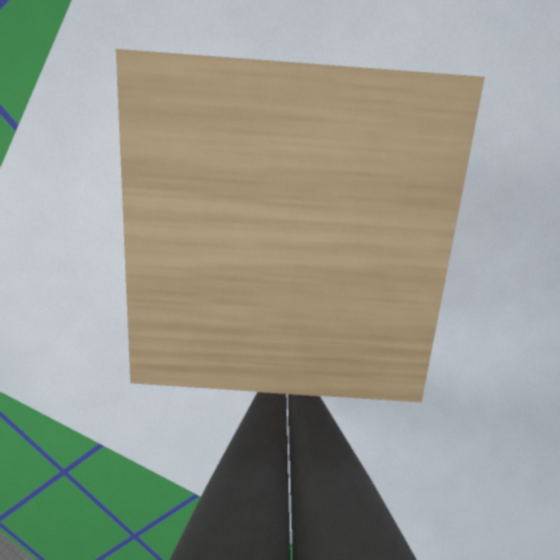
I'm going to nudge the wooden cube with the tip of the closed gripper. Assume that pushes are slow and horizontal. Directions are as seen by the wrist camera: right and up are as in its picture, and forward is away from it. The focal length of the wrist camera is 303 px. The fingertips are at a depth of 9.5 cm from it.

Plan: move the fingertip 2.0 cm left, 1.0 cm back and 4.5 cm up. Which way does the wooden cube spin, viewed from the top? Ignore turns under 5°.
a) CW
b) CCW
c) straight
a

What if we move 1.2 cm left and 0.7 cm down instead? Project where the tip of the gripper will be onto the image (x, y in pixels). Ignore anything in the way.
(250, 410)
